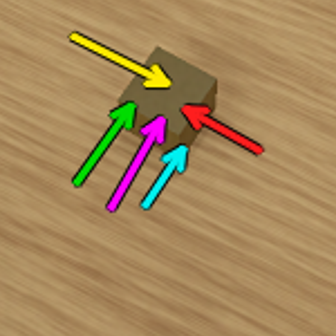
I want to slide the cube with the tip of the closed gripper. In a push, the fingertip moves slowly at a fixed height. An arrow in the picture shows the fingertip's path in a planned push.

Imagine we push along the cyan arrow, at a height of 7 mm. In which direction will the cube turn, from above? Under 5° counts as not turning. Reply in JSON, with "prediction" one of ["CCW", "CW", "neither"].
{"prediction": "CCW"}
